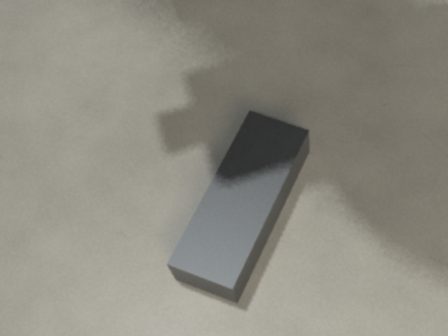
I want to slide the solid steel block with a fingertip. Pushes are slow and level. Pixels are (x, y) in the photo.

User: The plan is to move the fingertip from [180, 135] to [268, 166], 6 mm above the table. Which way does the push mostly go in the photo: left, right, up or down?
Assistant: right

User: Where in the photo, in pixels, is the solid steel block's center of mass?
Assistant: [243, 203]

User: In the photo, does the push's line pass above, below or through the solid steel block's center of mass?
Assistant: Above it

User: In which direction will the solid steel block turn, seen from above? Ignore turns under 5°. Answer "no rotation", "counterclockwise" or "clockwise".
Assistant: clockwise
